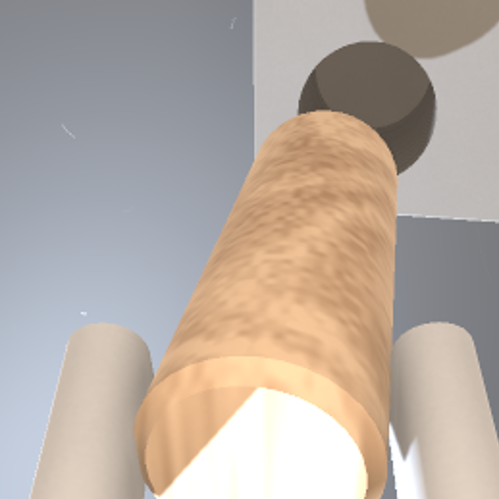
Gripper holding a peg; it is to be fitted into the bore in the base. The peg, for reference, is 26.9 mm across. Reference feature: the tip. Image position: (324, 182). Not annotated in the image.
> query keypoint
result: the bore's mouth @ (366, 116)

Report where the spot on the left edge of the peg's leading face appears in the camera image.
(264, 170)
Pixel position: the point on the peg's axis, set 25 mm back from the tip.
(310, 240)
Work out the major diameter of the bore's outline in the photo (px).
144
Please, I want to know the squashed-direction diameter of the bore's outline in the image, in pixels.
137
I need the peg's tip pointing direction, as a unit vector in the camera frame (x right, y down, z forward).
[0.15, -0.61, 0.78]
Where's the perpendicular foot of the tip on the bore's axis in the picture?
(361, 148)
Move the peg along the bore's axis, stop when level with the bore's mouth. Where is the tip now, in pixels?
(332, 147)
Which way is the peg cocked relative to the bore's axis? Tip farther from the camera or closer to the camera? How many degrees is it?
0.0 degrees
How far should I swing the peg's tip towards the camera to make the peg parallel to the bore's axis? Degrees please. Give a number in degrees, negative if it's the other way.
0.0
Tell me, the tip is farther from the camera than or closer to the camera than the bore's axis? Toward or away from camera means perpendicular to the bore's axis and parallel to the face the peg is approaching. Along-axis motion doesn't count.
farther
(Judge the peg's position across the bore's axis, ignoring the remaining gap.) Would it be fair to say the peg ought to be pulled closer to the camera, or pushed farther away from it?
pulled
